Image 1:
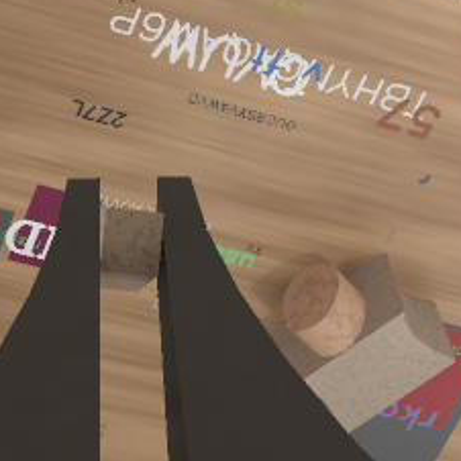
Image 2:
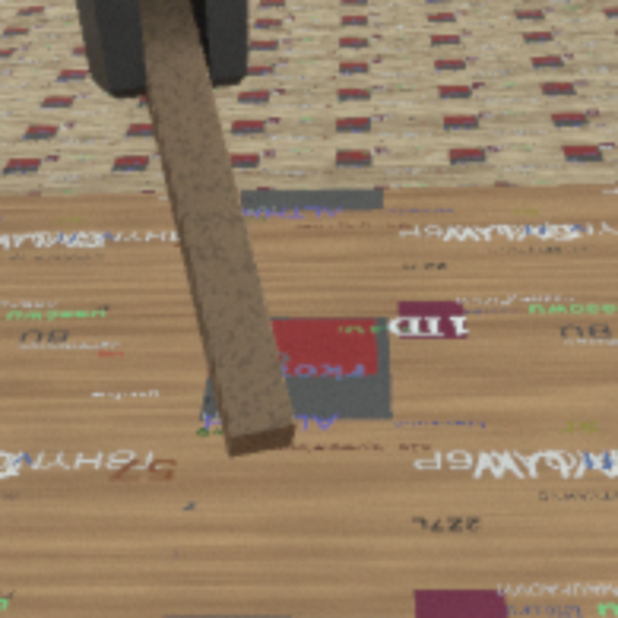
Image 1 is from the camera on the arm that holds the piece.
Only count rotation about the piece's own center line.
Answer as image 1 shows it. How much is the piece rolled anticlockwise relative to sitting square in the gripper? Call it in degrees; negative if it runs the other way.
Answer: -7
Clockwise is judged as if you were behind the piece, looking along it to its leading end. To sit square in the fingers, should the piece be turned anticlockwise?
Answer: Yes
